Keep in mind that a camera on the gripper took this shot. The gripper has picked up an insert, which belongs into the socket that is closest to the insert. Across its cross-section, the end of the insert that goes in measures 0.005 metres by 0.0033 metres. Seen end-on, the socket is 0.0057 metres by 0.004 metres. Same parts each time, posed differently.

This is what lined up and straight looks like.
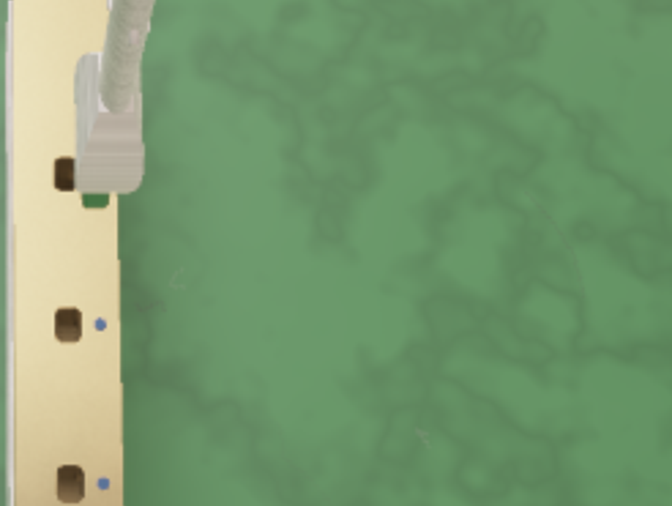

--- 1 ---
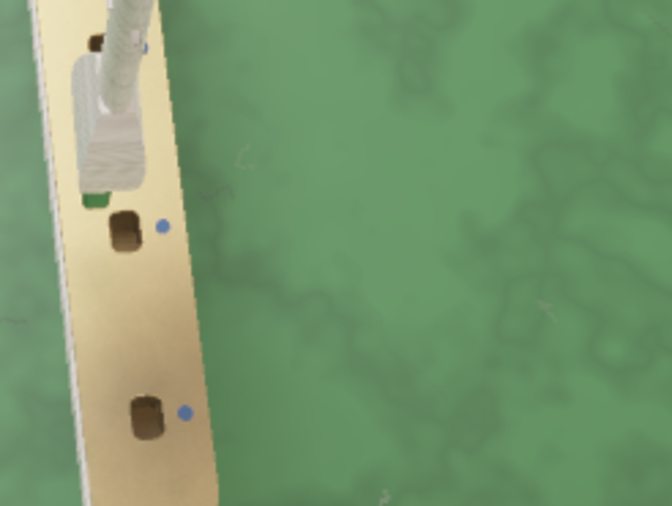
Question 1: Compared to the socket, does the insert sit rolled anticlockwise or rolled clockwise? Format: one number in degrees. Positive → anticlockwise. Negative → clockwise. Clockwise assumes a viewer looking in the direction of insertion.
-2
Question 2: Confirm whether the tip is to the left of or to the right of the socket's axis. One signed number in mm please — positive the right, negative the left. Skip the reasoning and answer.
-4

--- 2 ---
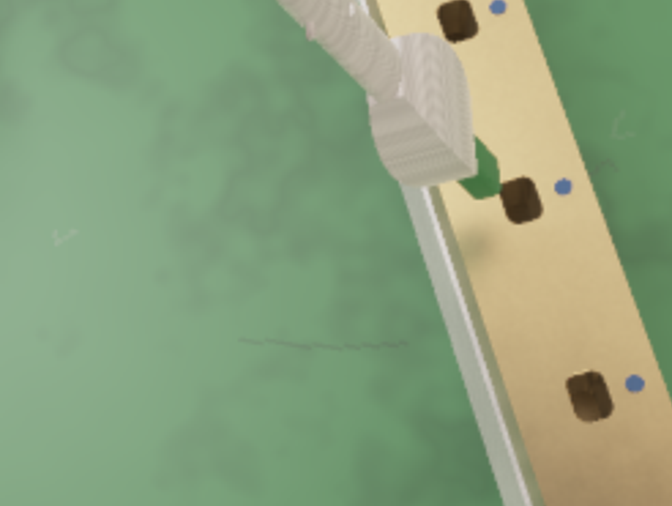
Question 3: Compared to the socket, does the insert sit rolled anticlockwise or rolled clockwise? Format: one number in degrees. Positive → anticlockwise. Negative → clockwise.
-12
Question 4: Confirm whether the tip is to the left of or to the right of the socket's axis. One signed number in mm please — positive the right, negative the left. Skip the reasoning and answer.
-4

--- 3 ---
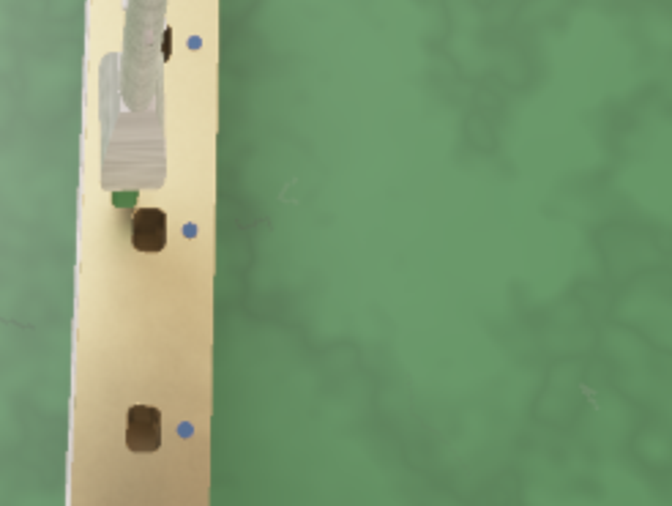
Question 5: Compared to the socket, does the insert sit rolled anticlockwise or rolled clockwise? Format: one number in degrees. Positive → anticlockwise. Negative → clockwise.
3
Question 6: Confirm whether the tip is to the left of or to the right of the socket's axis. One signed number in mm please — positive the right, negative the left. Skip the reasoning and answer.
-4
